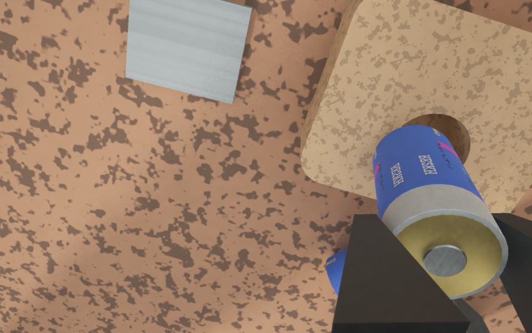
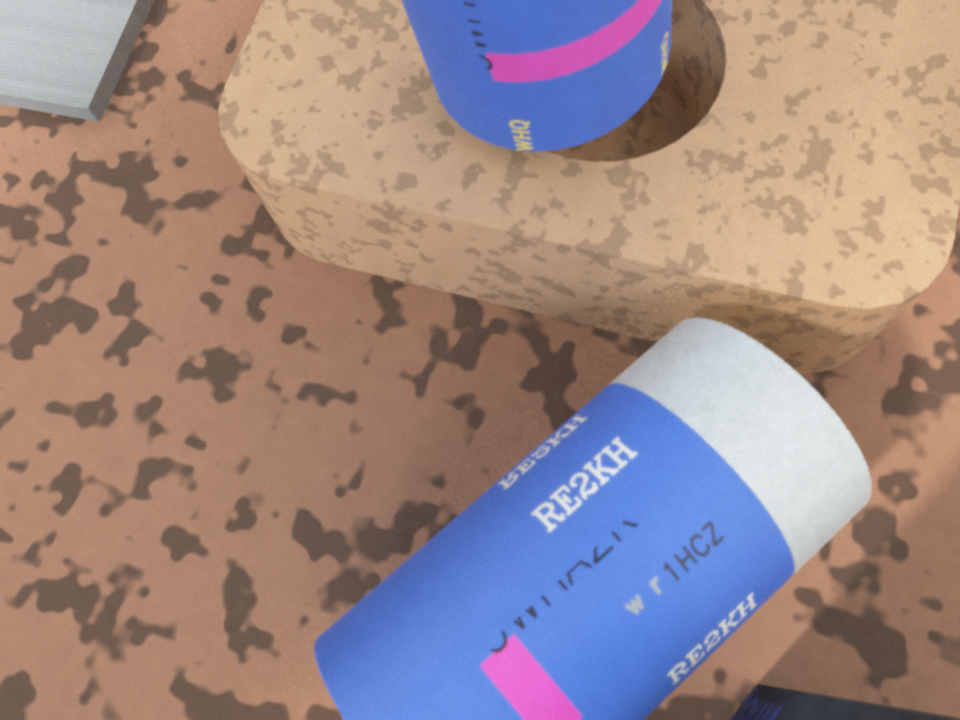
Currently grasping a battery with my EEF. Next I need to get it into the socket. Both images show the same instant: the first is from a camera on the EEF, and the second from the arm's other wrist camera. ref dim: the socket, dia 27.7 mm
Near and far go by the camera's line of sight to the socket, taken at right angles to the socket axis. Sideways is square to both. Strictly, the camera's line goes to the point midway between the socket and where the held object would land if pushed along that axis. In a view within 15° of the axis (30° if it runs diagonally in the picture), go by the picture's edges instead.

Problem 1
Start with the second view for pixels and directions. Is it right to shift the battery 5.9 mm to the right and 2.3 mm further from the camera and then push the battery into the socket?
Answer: Not yet. Swing the battery's tail end 7 deg to the right, pivoting on its tip. Then make that move, and slide it straight in.
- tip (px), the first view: (412, 160)
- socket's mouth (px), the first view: (428, 151)
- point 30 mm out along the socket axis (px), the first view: (461, 199)
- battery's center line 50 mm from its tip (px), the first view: (443, 258)
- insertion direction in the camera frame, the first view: [0.08, -0.47, 0.88]
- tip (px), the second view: (548, 50)
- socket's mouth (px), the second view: (601, 55)
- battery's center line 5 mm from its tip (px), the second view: (542, 17)
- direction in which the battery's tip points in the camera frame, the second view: [0.19, 0.33, 0.92]
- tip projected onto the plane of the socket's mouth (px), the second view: (548, 71)
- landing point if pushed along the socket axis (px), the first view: (409, 155)
